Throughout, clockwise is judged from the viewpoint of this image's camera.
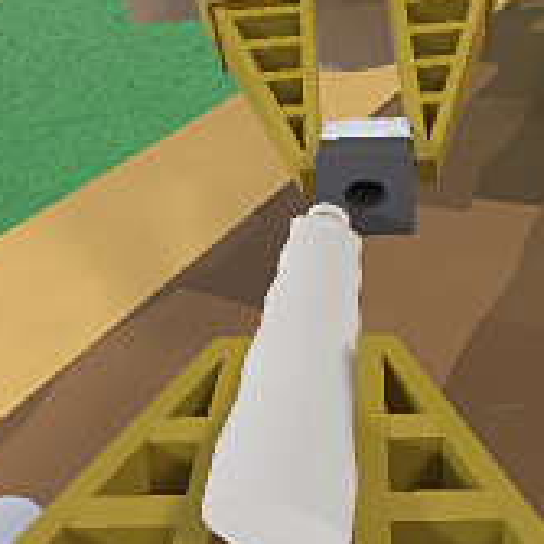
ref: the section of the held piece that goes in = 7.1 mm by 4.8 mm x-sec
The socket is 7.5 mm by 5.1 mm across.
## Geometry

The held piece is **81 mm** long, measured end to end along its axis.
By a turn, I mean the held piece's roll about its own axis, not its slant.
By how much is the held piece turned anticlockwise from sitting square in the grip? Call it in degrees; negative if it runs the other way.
-18
